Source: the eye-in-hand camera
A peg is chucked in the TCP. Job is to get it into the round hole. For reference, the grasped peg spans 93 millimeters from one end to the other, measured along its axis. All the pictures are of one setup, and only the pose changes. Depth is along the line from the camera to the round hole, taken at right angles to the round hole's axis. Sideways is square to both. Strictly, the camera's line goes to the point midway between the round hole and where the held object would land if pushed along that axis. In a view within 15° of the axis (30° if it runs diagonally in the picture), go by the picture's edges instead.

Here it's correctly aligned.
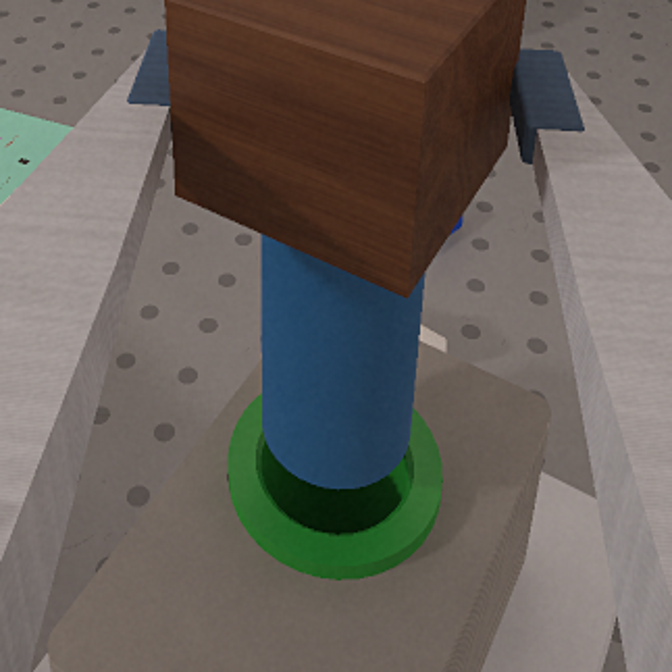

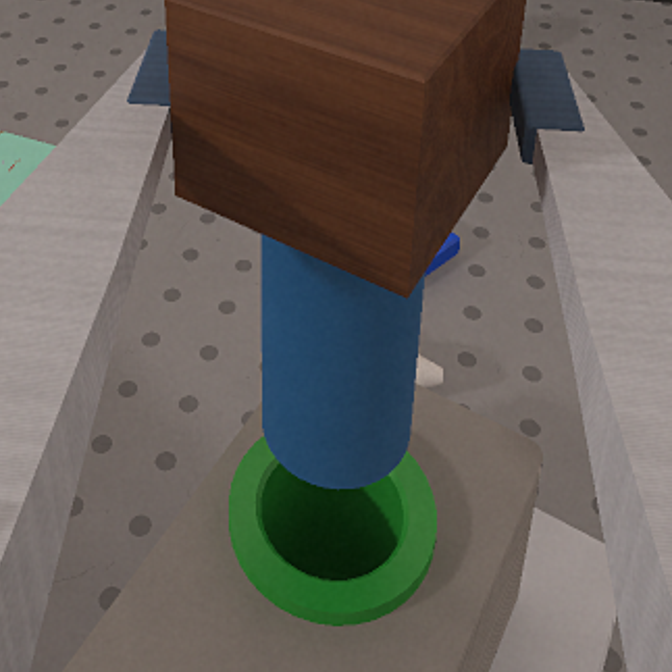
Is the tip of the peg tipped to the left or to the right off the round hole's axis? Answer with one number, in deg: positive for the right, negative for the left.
0

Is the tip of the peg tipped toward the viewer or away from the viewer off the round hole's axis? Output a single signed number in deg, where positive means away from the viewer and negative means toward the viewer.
0

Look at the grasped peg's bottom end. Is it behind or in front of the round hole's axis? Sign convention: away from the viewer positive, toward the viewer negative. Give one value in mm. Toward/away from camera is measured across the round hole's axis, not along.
0.2
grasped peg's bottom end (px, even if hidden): (335, 428)

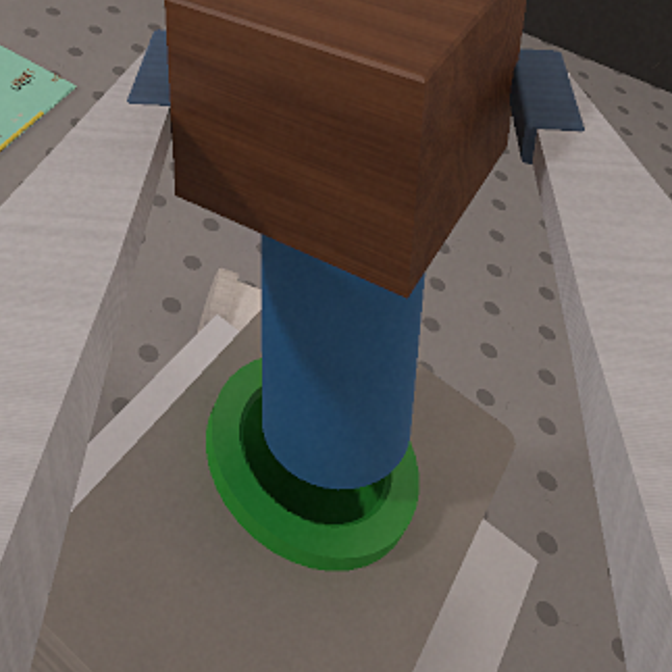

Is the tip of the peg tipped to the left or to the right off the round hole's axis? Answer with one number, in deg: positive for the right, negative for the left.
16

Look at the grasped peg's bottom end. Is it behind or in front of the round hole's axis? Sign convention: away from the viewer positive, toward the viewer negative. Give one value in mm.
2.8
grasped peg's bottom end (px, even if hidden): (335, 428)
